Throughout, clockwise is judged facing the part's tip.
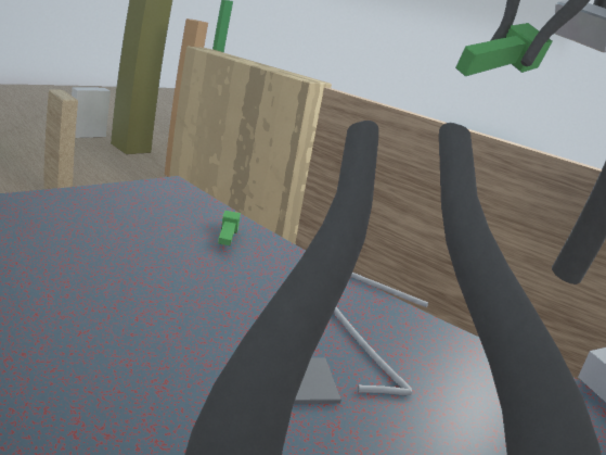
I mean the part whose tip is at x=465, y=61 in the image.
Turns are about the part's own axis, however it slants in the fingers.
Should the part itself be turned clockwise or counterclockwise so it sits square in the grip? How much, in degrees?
Counterclockwise, 19°
